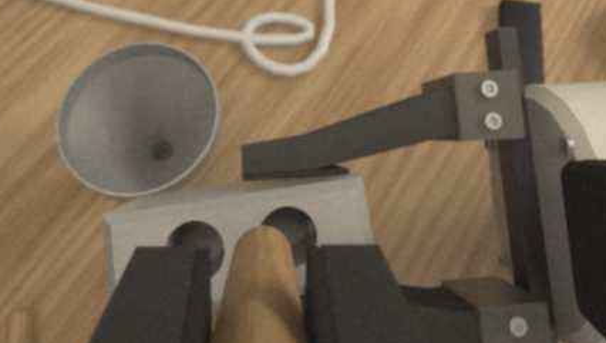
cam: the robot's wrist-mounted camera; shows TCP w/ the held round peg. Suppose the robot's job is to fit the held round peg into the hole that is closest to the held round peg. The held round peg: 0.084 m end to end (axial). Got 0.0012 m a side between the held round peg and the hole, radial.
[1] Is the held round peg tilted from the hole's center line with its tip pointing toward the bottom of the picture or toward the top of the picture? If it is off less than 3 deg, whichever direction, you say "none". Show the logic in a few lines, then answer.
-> Tip at (262, 256)
30 mm back along its center line: (260, 310)
If it were straight, that would be at (263, 302)
The difference has a component of 8.0 px toward the bottom of the picture
At about 8.23 px/mm, that's 8.0 / 8.23 = 1.0 mm
Its tail end leans asin(1.0 / 30) = 2° that way, so its tip points toward the top of the picture
Answer: none
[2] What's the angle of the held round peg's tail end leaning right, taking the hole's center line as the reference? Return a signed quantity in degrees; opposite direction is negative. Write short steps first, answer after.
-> Tip at (262, 256)
30 mm back along its center line: (260, 310)
If it were straight, that would be at (263, 302)
The difference has a component of 3.3 px left
At about 7.65 px/mm, that's 3.3 / 7.65 = 0.4 mm
Its tail end leans asin(0.4 / 30) = 1° that way, so its tip points right
Answer: -1
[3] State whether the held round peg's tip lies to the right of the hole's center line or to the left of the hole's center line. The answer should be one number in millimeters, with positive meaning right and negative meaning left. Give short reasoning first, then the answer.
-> Tip at (262, 256), hole at (287, 237)
Gap along the axis ≈ 23.4 mm
Pushed straight in, it lands at (261, 235)
Its miss has a component of 26.0 px left
Scale that way ≈ 4.54 px/mm
Offset = 26.0 / 4.54 = 5.7 mm
Answer: -5.7
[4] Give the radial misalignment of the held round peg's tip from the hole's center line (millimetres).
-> 5.7
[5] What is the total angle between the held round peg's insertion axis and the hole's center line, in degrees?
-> 2
